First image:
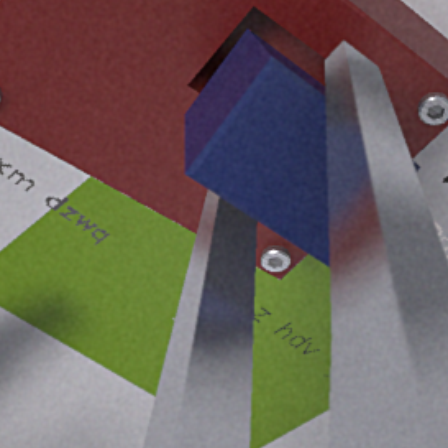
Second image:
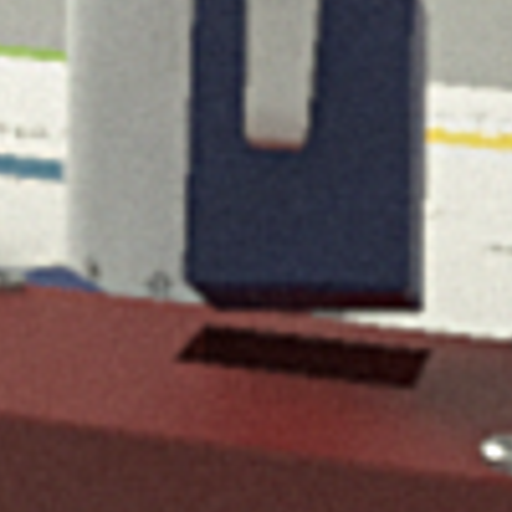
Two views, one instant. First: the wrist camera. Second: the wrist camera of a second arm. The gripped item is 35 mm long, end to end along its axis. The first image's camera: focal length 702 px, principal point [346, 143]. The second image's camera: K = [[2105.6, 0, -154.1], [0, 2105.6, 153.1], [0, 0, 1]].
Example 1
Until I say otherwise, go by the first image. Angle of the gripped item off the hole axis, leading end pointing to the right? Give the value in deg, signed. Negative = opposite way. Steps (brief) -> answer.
Leading end at [274, 111]
30 mm back along its center line: [301, 160]
If it were straight, that would be at [268, 230]
The difference has a component of 29.5 px to the right
At about 7.58 px/mm, that's 29.5 / 7.58 = 3.9 mm
Its rear end leans asin(3.9 / 30) = 7° that way, so its leading end points to the left
So: -7

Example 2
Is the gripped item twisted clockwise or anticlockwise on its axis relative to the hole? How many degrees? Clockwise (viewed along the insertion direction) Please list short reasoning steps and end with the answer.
Across its leading end, its midline runs from [246, 149] to [302, 74]
Matched to the hole, that would run from [246, 149] to [302, 74]
So it's rolled about 0°
So: 0 degrees

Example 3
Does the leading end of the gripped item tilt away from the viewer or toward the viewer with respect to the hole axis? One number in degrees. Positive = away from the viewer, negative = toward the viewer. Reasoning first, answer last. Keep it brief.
Leading end at [274, 111]
30 mm back along its center line: [301, 160]
If it were straight, that would be at [268, 230]
The difference has a component of 61.4 px toward the viewer
At about 5.9 px/mm, that's 61.4 / 5.9 = 10.4 mm
Its rear end leans asin(10.4 / 30) = 20° that way, so its leading end points away from the viewer
So: 20
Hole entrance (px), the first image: [279, 88]
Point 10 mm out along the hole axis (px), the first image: [278, 119]
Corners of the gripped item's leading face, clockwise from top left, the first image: [248, 34], [352, 112], [297, 184], [191, 111]
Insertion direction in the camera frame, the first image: [-0.06, -0.57, 0.82]
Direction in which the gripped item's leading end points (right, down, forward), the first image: [-0.22, -0.25, 0.94]
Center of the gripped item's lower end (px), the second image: [305, 302]
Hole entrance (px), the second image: [303, 355]
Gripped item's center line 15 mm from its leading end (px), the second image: [308, 168]
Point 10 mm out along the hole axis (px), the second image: [310, 266]
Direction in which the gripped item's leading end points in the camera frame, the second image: [-0.07, 0.97, -0.22]
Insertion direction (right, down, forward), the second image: [-0.03, 0.99, 0.16]
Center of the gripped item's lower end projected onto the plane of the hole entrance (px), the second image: [301, 357]
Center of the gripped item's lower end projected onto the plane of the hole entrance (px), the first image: [274, 93]

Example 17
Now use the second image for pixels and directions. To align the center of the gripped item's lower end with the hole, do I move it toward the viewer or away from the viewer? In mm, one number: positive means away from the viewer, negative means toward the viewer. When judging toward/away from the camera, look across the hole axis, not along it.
1.3
